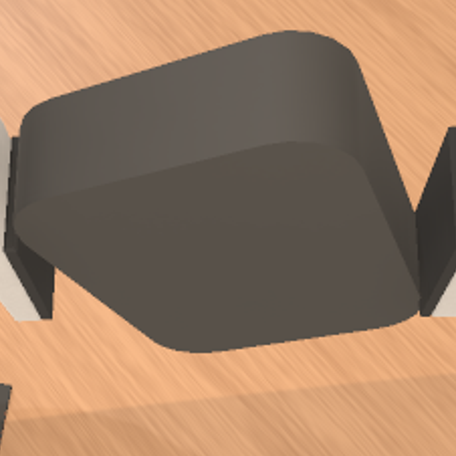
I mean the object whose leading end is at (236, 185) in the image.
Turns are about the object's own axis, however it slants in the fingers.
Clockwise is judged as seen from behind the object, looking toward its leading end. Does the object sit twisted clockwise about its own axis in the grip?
No
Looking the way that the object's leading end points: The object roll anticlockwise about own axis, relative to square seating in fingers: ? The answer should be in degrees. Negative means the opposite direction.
21
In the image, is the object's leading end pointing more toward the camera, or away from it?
Away
